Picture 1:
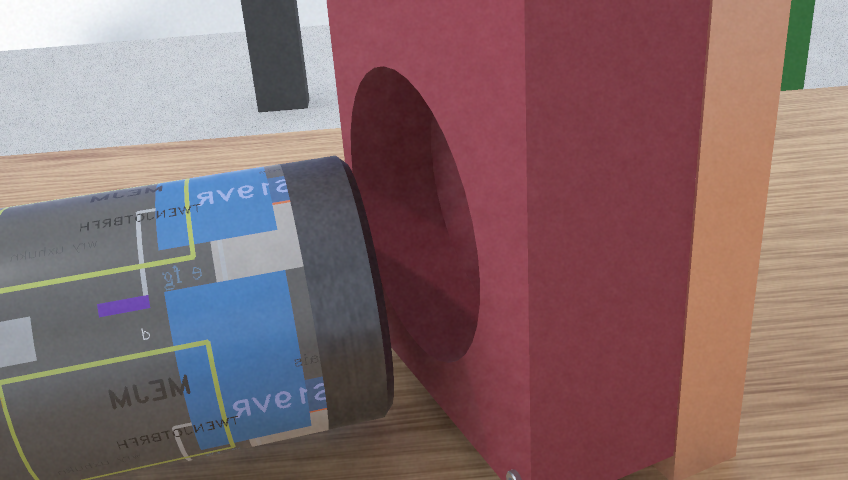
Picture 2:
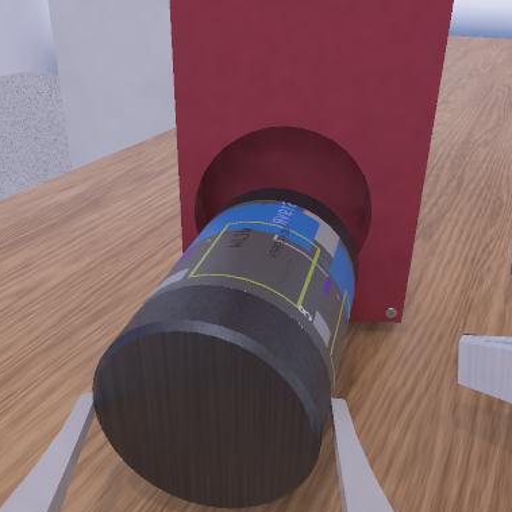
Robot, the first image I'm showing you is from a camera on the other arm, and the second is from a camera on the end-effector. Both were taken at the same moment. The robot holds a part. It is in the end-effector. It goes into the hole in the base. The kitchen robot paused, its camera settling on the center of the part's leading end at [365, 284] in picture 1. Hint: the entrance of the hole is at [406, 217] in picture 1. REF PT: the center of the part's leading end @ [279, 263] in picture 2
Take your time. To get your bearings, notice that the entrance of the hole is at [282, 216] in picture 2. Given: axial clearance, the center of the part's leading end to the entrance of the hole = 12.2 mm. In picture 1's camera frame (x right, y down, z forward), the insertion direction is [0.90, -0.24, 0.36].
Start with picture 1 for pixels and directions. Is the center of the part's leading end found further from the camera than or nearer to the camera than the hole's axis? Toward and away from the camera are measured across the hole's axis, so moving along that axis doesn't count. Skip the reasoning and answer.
Further
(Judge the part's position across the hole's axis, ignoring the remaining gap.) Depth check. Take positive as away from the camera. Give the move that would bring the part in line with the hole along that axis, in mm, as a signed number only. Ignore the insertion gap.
-7.9
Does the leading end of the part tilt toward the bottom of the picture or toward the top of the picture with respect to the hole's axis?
Down
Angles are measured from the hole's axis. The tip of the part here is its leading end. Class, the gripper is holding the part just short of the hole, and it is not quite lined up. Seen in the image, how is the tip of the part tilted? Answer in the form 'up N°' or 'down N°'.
down 5°
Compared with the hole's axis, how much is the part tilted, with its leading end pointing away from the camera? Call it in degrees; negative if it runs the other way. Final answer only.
-10
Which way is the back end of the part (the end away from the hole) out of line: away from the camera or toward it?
Away from the camera
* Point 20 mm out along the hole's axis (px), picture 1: [329, 237]
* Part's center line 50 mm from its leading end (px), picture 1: [156, 324]
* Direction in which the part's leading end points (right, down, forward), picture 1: [0.97, -0.17, 0.19]
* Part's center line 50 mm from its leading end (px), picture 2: [249, 325]
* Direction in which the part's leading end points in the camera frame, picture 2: [0.24, -0.51, 0.83]
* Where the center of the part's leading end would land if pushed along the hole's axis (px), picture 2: [279, 250]
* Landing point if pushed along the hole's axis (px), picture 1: [410, 271]
